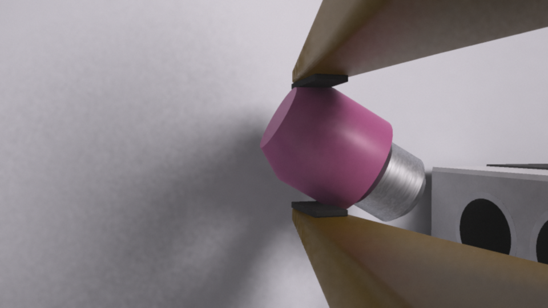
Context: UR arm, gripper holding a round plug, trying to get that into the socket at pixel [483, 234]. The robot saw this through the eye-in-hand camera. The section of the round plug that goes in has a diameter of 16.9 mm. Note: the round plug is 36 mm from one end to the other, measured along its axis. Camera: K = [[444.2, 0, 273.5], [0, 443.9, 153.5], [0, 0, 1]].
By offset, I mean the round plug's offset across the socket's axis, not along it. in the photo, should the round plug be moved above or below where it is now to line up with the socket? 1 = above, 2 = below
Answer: 2
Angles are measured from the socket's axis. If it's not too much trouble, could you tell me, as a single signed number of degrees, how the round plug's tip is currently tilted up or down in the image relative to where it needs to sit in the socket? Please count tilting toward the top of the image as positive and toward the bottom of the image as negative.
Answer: -30°
